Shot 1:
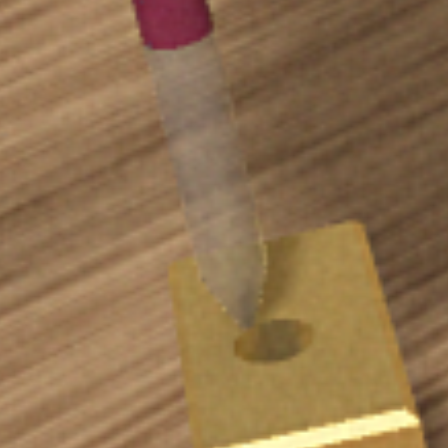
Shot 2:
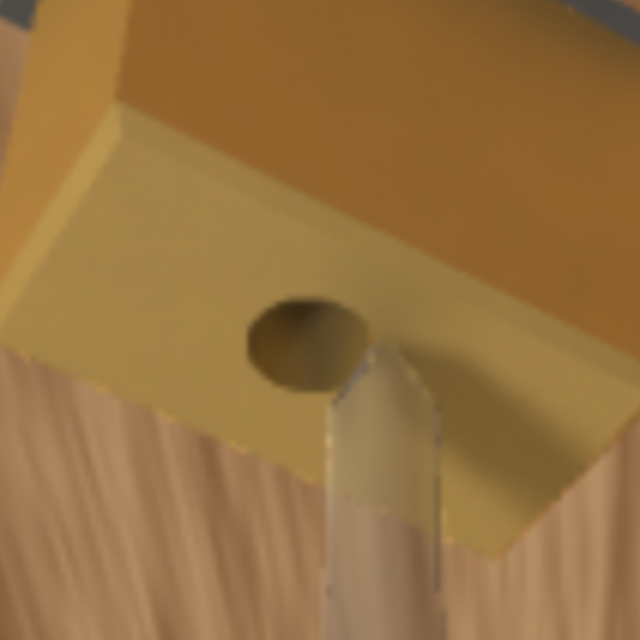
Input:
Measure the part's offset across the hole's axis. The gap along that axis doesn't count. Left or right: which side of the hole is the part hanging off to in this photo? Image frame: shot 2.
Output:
right
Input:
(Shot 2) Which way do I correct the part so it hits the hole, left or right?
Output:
left
